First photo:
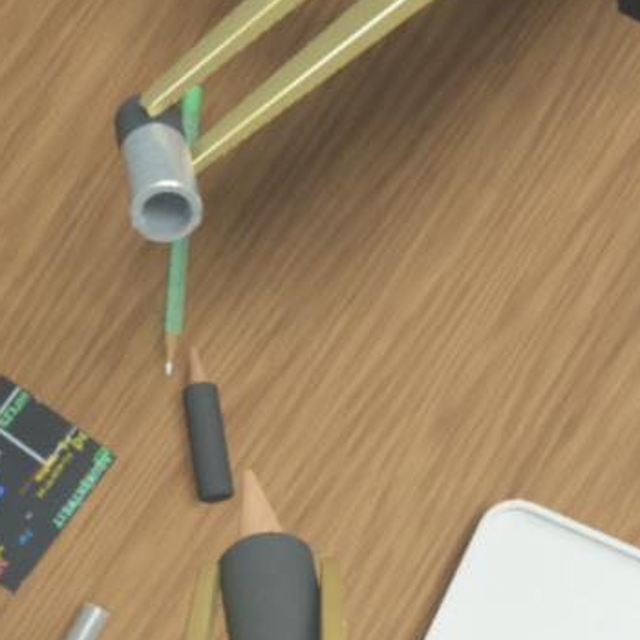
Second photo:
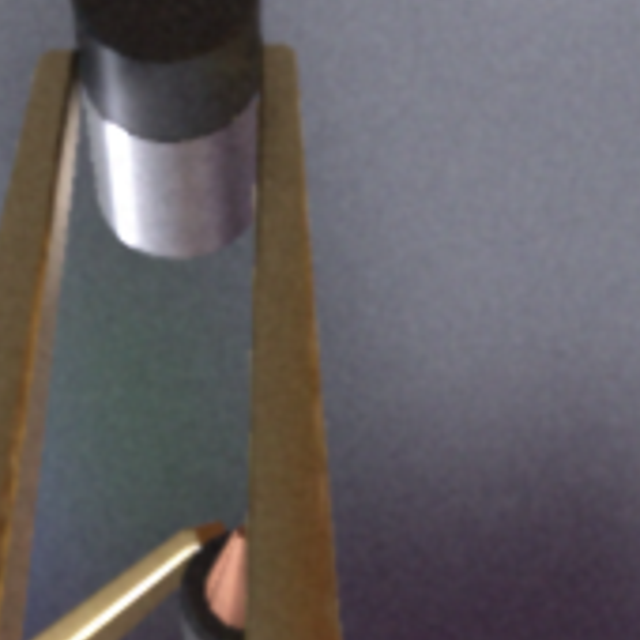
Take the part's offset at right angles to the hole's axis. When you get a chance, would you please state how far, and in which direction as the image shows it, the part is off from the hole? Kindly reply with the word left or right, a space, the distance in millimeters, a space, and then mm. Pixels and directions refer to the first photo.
right 4.6 mm
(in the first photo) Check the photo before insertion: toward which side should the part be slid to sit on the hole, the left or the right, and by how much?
The left, 4.6 mm
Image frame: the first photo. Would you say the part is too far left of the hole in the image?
No
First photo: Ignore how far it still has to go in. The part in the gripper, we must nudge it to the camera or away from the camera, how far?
To the camera, 2.6 mm.
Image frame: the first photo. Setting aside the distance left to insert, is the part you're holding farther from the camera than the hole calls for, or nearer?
Farther
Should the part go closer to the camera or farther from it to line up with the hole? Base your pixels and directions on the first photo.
Closer
